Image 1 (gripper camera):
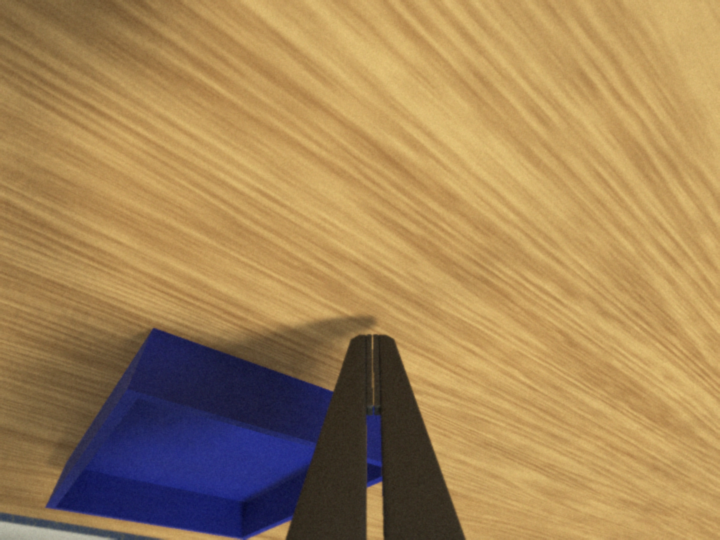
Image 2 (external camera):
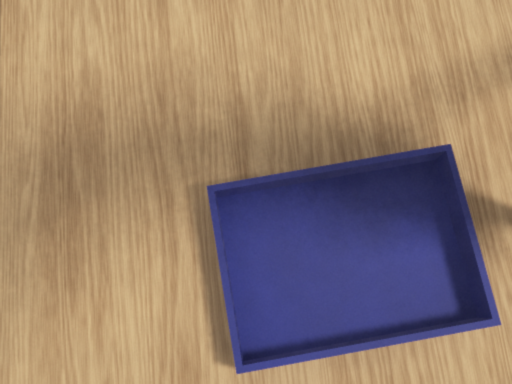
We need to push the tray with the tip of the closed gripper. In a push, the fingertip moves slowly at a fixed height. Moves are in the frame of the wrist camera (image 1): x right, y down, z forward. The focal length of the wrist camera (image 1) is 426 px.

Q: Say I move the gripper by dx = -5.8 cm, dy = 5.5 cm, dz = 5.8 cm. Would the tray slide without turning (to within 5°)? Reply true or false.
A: true

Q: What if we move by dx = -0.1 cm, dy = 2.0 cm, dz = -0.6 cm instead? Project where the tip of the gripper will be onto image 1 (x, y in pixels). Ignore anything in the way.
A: (369, 411)
